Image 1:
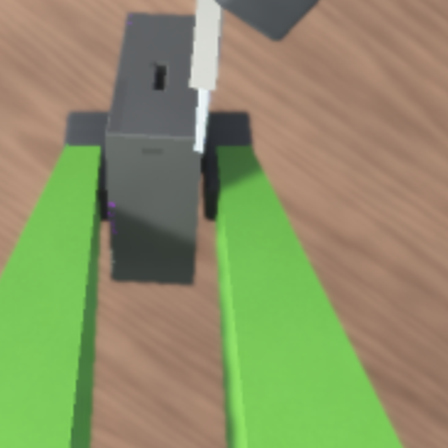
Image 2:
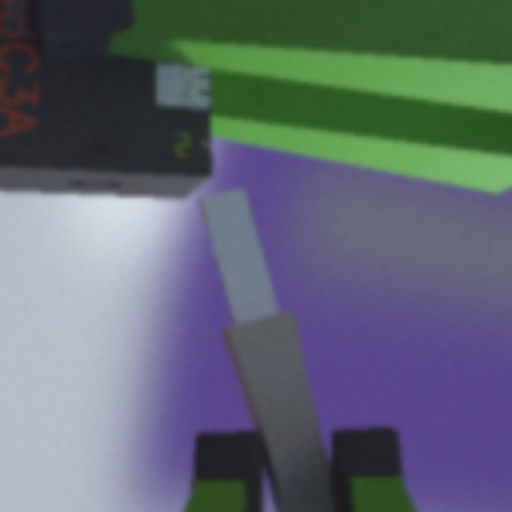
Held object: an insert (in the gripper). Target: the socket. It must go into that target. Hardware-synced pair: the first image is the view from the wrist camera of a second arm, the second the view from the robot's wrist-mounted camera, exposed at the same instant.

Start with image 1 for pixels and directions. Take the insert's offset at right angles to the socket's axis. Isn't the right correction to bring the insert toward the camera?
No

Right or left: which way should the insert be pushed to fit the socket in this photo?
It should be pushed to the left.

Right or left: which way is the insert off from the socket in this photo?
It's off to the right.

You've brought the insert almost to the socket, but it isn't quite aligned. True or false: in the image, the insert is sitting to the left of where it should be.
False

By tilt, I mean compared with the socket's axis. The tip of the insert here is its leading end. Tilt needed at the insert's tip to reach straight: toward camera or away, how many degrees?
Toward, 15°

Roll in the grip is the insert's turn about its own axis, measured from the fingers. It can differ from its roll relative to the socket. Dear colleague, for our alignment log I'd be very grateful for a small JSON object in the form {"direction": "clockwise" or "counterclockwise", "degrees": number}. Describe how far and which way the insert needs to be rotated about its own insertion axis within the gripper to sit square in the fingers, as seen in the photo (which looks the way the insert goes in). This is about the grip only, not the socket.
{"direction": "counterclockwise", "degrees": 26}

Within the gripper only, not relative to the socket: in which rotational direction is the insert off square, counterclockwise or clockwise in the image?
Clockwise

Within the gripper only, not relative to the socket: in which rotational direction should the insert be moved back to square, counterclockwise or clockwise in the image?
Counterclockwise
